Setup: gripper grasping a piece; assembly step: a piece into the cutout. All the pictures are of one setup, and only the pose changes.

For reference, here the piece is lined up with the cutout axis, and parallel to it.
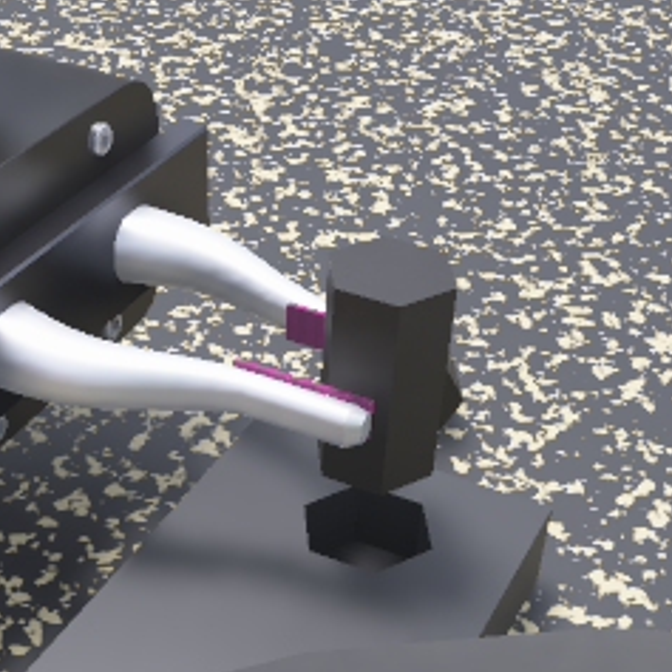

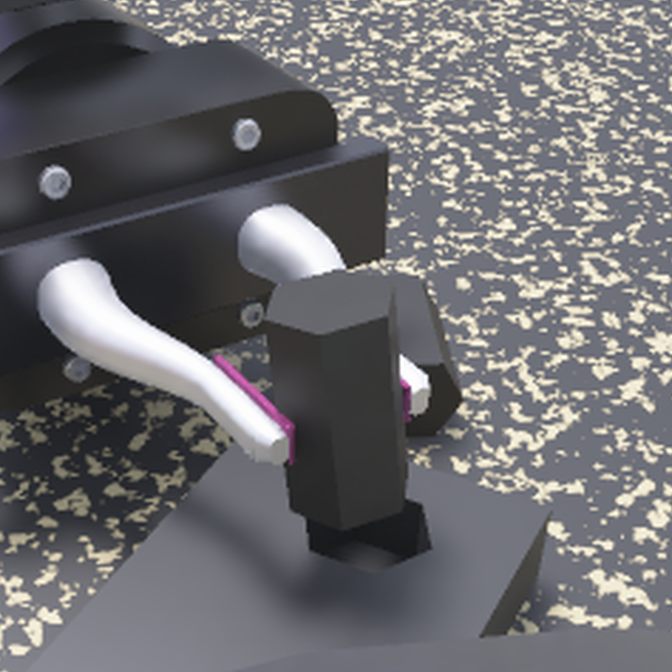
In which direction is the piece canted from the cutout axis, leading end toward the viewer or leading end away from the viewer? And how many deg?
Toward, 3°
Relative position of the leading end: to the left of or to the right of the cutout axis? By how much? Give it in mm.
Left, 3.0 mm
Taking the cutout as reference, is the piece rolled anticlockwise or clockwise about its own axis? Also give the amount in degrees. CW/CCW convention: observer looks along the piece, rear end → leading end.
Clockwise, 12°
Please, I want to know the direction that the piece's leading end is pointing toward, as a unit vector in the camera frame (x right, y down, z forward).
[0.12, 0.79, 0.61]

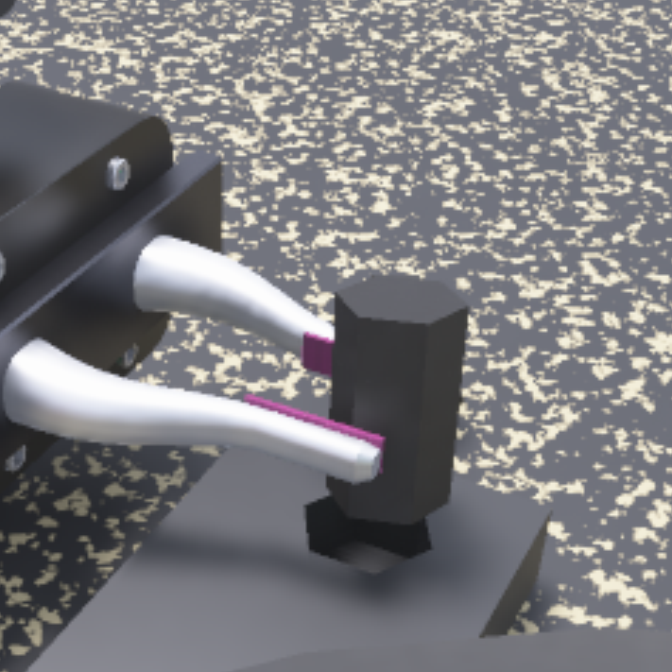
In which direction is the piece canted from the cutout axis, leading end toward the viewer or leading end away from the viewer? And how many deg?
Toward, 9°
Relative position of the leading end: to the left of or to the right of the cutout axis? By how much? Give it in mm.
Right, 2.6 mm
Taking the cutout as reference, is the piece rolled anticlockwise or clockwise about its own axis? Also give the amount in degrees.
Anticlockwise, 15°
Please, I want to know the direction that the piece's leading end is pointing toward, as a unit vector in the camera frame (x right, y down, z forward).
[-0.02, 0.85, 0.53]

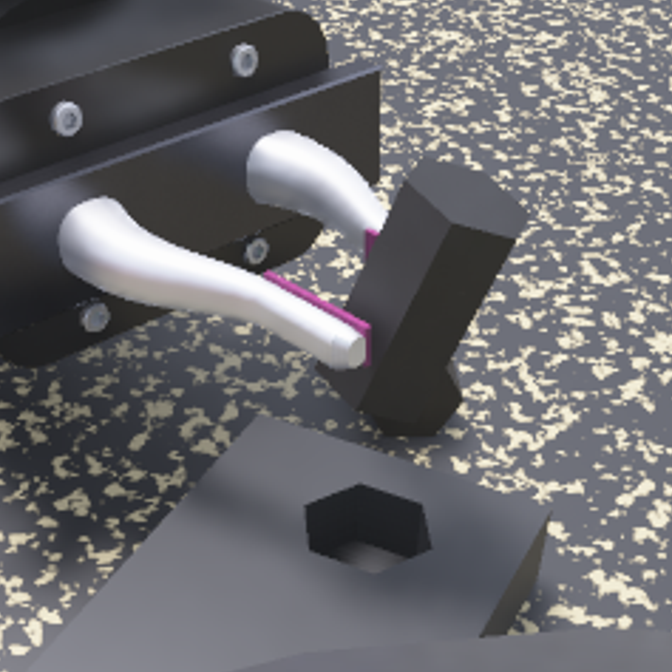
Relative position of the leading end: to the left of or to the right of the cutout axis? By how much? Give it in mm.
Left, 1.0 mm
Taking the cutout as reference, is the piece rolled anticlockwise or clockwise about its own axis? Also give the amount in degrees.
Clockwise, 24°
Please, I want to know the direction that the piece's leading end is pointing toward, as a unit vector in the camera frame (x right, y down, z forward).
[-0.35, 0.69, 0.64]

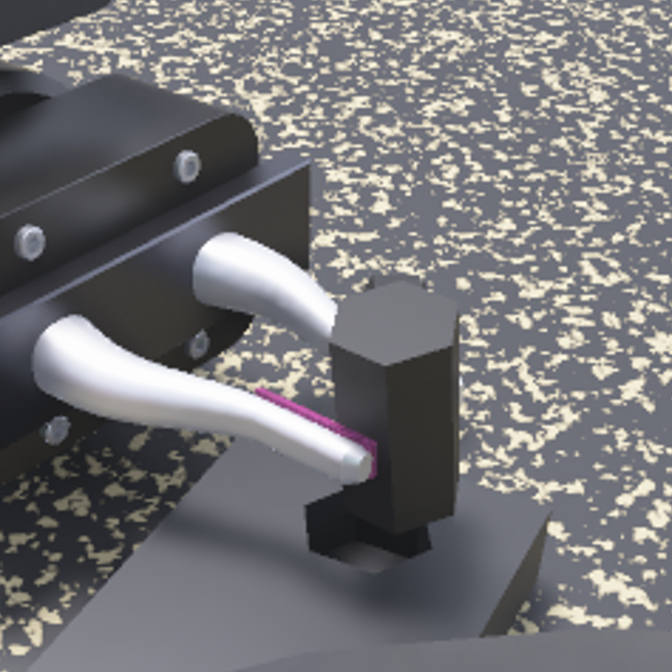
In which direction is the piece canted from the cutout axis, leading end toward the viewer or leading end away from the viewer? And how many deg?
Away, 6°
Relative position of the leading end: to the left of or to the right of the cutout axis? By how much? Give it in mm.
Right, 4.8 mm
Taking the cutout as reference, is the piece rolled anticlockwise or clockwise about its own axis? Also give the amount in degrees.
Clockwise, 14°
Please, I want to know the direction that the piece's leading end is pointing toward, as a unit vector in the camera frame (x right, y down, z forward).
[0.10, 0.68, 0.72]

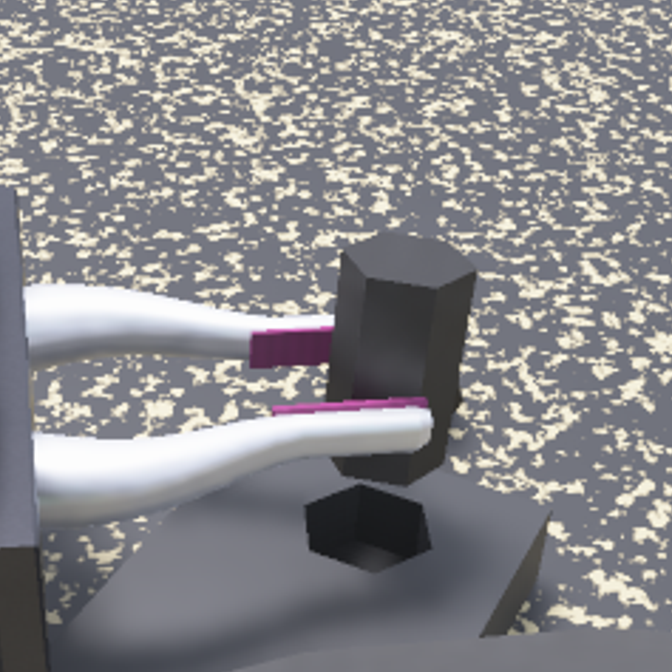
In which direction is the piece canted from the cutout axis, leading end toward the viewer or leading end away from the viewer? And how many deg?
Toward, 6°
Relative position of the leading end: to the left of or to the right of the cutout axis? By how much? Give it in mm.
Right, 1.1 mm
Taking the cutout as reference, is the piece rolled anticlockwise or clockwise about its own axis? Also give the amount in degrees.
Anticlockwise, 15°
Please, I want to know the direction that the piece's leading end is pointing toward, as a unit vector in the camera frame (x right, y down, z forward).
[-0.08, 0.81, 0.59]

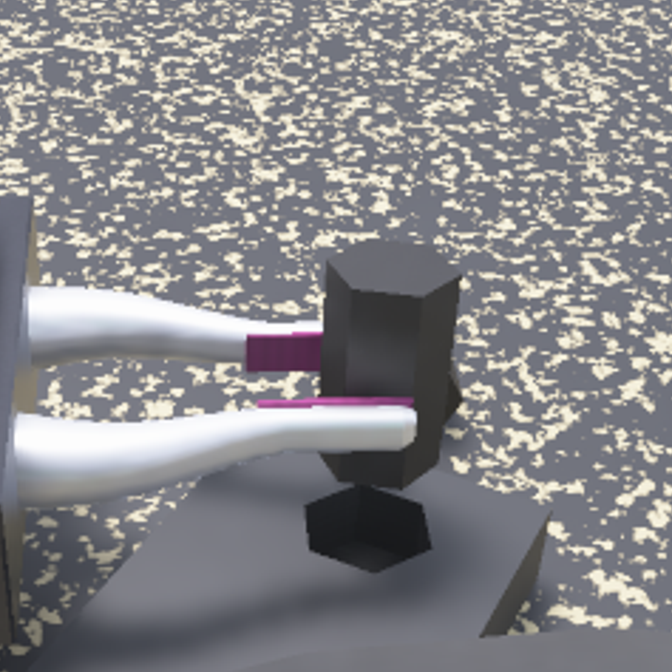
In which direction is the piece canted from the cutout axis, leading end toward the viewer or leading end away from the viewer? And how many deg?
Toward, 4°
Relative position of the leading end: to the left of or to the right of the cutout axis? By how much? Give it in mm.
Right, 0.4 mm
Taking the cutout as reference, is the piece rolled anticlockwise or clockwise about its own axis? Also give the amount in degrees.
Anticlockwise, 17°
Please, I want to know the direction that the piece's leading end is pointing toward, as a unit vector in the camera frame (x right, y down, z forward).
[-0.03, 0.79, 0.61]

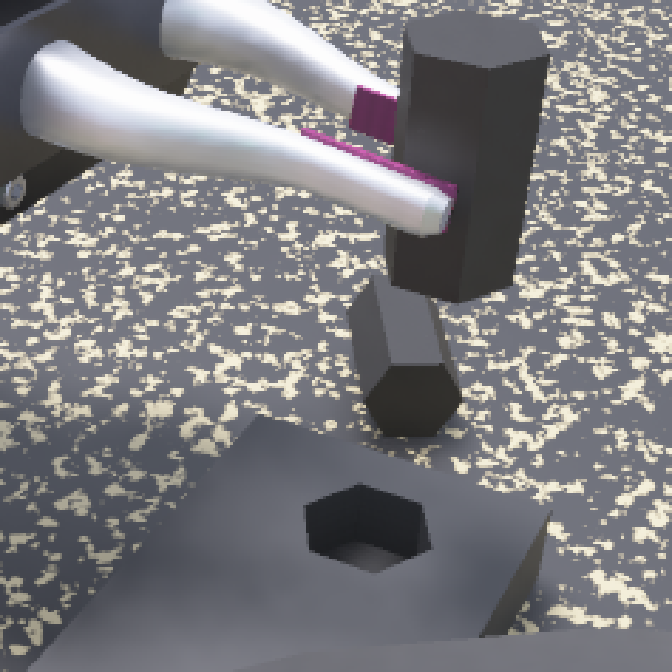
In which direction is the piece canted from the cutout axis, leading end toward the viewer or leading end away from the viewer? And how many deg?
0°
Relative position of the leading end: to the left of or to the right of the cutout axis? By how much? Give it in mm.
Right, 7.4 mm
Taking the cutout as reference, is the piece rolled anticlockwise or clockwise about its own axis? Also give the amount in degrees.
0°
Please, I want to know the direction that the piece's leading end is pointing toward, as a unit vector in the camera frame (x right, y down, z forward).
[-0.03, 0.75, 0.66]
